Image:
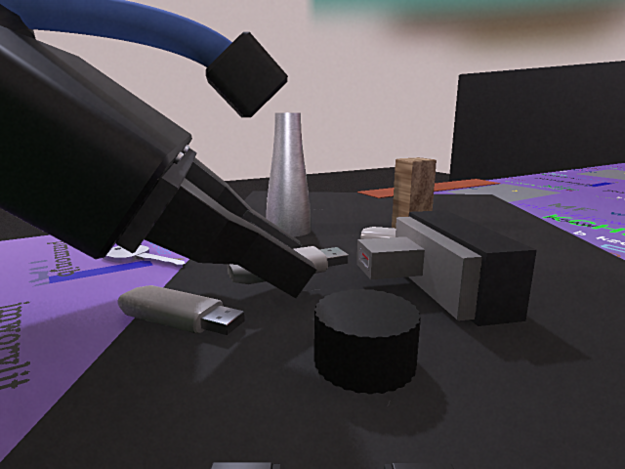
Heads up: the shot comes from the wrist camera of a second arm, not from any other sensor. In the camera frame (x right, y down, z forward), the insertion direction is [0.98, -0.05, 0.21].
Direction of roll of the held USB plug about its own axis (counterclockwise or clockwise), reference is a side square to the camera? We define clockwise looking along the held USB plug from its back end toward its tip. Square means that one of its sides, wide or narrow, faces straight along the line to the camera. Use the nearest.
clockwise

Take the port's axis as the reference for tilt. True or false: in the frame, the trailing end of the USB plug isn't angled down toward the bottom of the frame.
False

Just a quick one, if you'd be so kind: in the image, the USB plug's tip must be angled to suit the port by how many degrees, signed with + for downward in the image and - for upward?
+5°

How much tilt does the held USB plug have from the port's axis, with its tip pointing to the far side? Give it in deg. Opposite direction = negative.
+10

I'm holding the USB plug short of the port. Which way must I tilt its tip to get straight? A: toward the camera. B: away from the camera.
A

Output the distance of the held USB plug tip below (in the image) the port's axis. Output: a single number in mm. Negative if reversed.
-2.4

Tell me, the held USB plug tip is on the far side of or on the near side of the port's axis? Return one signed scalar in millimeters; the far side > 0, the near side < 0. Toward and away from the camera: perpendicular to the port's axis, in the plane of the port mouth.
+4.1

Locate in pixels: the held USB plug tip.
(342,255)

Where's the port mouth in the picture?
(363,258)

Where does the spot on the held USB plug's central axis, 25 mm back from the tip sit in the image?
(293,262)

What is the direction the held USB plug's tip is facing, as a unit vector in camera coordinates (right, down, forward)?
[0.92, -0.11, 0.38]

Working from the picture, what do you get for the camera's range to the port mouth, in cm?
19.9 cm

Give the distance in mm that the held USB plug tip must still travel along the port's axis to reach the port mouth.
9.0 mm

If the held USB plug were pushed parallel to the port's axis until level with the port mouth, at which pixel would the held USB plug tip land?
(360,253)

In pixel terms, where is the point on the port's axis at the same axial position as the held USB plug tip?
(345,260)
